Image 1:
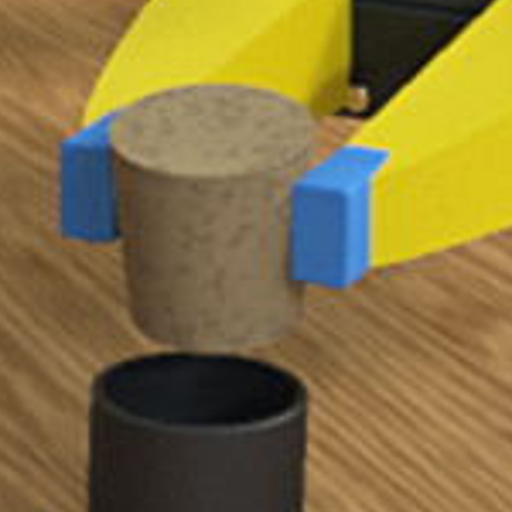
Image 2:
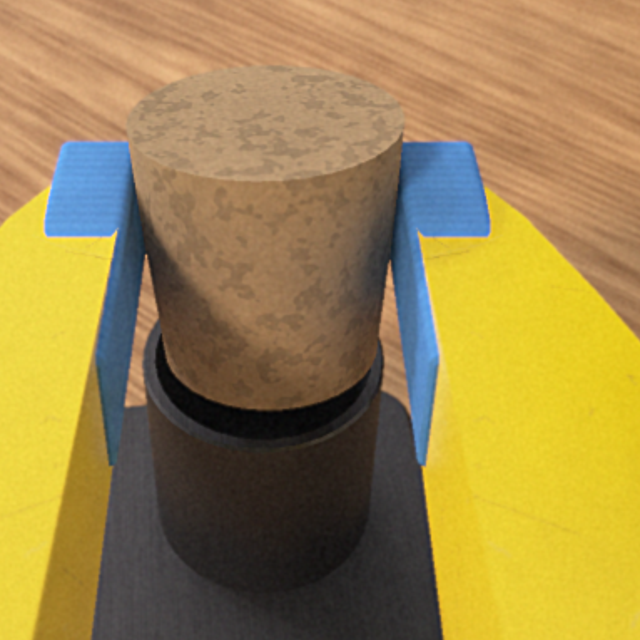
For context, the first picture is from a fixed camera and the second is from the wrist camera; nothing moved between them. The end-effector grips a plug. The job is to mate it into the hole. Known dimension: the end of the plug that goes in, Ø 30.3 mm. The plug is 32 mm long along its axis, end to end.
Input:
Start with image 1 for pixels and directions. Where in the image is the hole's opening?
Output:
(199, 388)

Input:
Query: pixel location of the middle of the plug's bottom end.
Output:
(216, 308)

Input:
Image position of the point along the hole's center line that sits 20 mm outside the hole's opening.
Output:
(203, 266)

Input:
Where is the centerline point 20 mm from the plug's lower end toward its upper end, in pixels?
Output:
(213, 196)

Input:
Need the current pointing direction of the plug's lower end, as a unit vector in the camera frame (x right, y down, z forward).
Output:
[0.03, 0.94, 0.33]

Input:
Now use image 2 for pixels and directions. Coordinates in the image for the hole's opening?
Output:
(263, 353)

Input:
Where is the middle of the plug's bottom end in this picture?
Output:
(271, 341)

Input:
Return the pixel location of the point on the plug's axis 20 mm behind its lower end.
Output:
(267, 206)

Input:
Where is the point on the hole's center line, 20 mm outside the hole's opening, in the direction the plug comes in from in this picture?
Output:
(263, 248)

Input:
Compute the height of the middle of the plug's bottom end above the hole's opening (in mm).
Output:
10.5

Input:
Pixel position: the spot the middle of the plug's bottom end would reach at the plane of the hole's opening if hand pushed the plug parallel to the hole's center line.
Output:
(270, 395)

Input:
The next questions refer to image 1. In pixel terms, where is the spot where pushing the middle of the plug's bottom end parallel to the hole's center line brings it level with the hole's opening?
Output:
(214, 371)

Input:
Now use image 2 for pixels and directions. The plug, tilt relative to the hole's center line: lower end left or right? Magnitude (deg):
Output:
1° right

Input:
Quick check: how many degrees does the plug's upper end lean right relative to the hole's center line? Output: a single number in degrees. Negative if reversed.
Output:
-1

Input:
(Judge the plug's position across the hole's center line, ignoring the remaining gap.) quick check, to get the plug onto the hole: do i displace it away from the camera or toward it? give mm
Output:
away from the camera, 7.7 mm

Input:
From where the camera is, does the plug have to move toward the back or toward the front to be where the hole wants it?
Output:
back

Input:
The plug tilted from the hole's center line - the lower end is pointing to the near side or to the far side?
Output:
Near side
